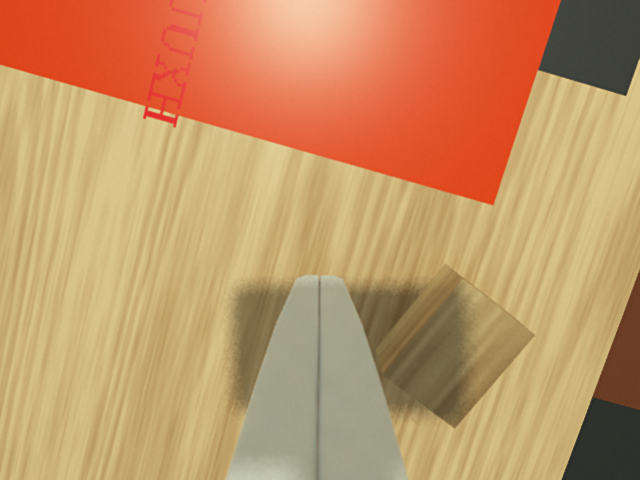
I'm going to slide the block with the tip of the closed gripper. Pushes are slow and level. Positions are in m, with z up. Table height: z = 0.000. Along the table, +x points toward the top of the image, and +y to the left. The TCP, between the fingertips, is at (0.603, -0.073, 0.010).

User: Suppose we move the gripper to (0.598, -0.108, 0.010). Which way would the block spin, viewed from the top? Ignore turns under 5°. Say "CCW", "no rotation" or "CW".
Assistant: CW

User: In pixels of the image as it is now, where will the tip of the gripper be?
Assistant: (464, 303)

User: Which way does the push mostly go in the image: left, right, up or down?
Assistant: right

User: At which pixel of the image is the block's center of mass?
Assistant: (449, 342)

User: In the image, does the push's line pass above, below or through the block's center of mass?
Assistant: Above it

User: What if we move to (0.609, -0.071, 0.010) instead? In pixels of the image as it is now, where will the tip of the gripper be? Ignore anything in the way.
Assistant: (308, 255)
